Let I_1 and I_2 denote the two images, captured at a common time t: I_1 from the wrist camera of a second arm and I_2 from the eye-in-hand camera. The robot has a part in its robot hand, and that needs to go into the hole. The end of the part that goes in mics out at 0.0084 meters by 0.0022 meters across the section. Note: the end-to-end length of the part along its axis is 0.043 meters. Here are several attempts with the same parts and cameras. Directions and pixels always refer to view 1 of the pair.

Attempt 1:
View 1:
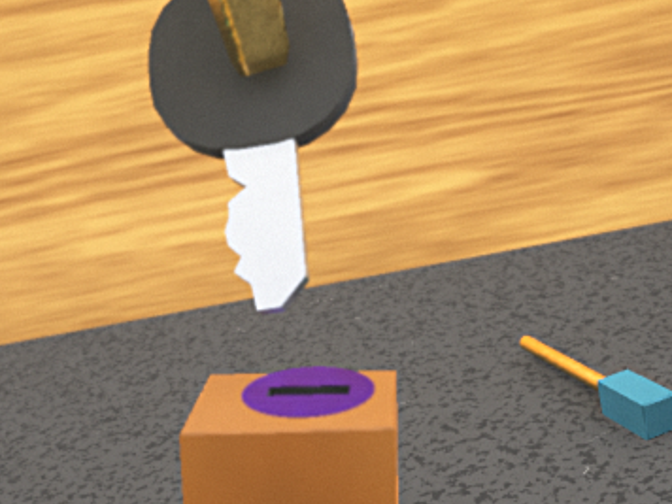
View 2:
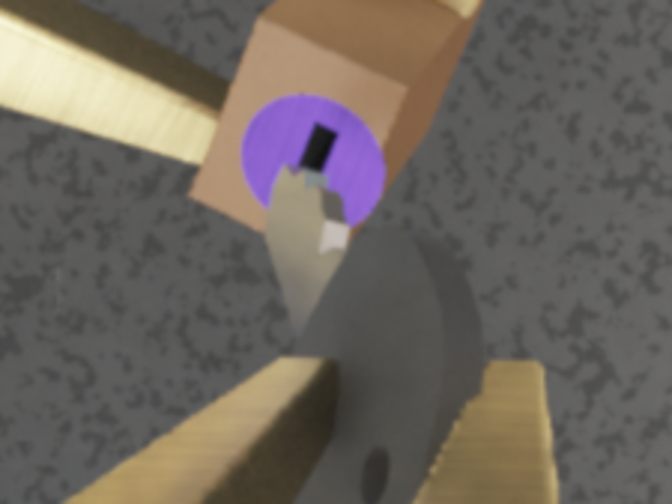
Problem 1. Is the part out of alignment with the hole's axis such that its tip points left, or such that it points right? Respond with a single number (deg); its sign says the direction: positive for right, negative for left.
2

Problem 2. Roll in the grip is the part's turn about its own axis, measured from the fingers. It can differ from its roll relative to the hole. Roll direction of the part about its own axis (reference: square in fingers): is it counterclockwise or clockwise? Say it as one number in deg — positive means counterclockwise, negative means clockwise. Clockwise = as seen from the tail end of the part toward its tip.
-32

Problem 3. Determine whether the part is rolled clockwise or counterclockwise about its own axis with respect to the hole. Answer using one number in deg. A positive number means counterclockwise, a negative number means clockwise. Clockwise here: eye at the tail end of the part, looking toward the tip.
-6

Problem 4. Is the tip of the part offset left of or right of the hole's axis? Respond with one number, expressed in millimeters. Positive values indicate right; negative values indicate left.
-4

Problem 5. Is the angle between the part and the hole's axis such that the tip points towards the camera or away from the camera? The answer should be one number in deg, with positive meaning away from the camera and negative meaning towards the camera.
-33

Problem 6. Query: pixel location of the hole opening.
x=308, y=390

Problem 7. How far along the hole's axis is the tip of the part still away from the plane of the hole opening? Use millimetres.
9 mm

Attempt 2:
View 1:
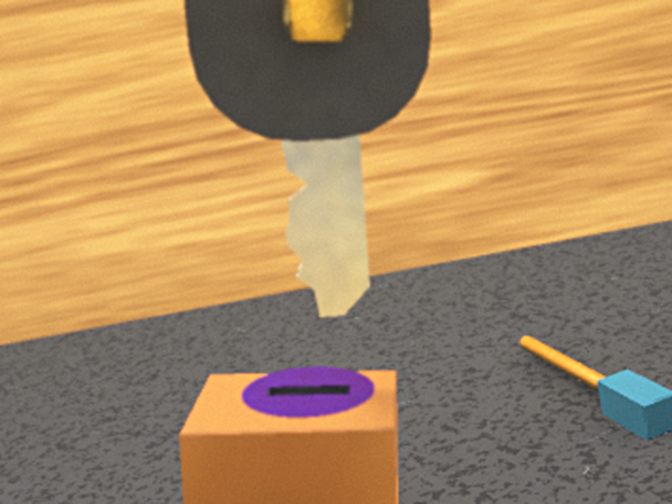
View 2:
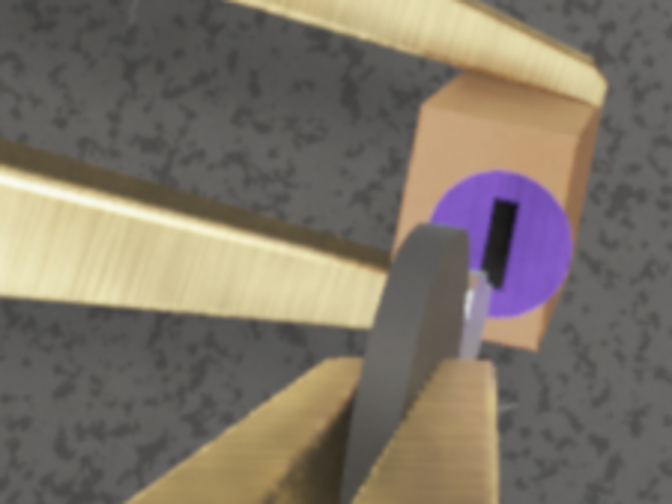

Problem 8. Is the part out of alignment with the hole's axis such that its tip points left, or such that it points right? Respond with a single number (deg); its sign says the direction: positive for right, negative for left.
3

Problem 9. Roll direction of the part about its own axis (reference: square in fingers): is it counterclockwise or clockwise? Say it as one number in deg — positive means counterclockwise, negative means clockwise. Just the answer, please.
-8

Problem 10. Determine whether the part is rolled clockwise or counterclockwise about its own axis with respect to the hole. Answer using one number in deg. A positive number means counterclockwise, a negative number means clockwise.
3

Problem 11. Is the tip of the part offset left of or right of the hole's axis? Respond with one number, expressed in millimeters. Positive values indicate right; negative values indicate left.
3

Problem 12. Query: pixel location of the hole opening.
x=308, y=390

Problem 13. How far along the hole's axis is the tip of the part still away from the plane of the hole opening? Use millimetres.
9 mm
